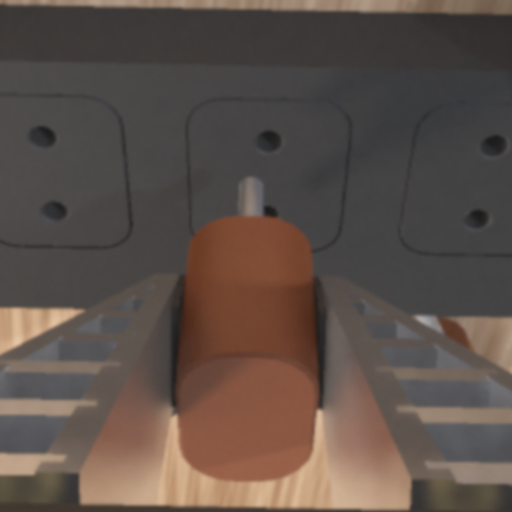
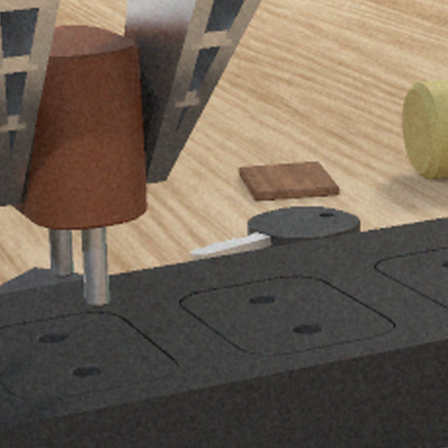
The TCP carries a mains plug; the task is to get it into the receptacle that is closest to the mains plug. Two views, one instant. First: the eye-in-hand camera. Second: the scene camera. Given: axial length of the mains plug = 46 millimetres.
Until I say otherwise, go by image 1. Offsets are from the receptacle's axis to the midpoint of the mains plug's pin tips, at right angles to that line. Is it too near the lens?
No

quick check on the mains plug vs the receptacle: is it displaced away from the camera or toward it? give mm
away from the camera, 1.0 mm

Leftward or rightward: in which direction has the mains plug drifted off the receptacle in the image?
Leftward

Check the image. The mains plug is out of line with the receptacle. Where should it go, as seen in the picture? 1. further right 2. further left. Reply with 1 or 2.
1
